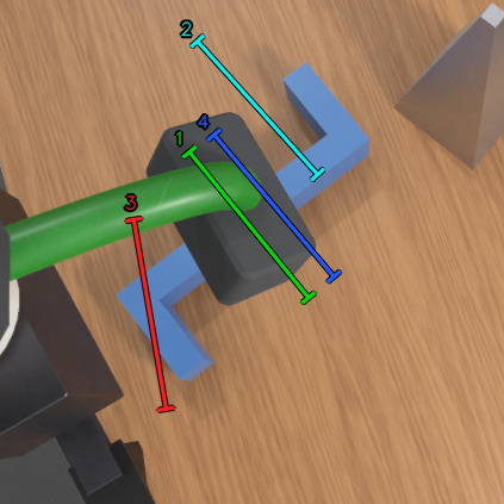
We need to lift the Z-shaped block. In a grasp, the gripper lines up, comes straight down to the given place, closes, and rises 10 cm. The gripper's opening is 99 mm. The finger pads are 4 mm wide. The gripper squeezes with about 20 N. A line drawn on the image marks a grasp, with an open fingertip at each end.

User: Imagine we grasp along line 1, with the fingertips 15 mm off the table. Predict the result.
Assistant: It's held firmly, and lifts cleanly.
